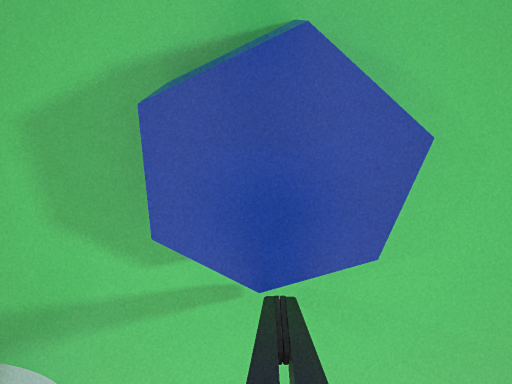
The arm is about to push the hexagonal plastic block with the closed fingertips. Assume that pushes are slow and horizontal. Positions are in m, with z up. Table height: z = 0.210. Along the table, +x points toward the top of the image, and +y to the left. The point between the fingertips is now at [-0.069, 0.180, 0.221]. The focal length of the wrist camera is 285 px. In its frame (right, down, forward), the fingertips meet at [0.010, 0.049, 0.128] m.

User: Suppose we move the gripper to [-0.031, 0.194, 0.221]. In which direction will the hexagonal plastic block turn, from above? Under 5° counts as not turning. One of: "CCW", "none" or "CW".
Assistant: CW

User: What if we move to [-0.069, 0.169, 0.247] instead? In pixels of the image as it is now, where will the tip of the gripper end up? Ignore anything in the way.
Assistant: [313, 359]

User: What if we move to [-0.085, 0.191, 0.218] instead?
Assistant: [255, 317]
